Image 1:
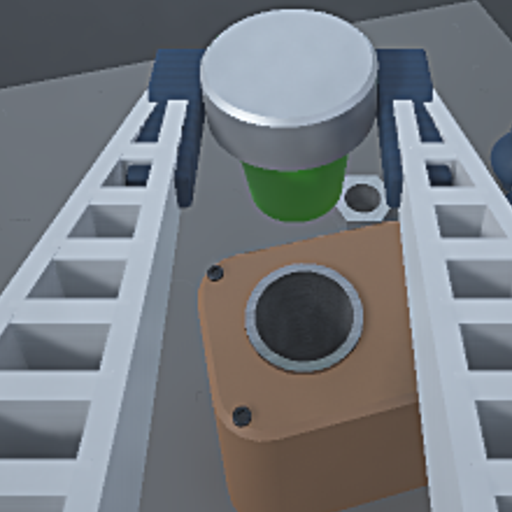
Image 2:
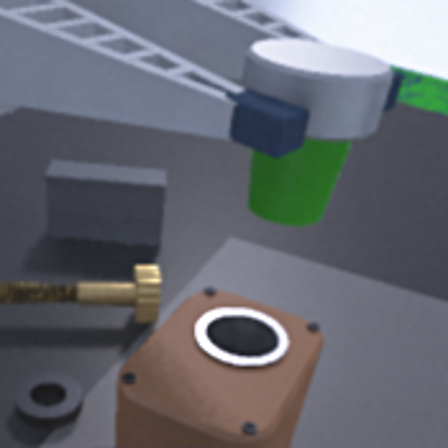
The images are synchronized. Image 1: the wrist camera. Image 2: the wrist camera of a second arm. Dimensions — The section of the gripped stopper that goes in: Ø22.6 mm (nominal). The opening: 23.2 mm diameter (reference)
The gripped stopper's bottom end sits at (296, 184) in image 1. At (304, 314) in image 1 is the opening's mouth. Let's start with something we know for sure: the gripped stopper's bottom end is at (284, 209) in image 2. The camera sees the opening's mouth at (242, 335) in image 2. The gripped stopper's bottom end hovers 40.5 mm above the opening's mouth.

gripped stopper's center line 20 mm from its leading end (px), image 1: (292, 114)
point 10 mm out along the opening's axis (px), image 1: (303, 288)
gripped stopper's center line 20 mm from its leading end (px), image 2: (304, 124)
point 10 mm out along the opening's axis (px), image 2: (248, 306)
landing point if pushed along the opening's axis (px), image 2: (254, 339)
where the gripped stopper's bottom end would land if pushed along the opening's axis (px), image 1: (299, 298)

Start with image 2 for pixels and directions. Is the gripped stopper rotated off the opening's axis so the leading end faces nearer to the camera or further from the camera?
nearer

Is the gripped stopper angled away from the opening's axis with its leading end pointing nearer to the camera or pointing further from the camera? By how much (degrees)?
2 degrees nearer

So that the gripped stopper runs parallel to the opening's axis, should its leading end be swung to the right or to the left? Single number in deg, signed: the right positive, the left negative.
0

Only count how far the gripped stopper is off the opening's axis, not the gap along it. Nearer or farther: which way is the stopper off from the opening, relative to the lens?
Nearer

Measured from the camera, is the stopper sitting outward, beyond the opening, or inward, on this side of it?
Inward

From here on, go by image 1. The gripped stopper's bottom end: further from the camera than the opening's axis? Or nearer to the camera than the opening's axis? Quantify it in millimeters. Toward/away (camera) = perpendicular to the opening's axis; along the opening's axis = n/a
4.0 mm further

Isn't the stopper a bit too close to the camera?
No
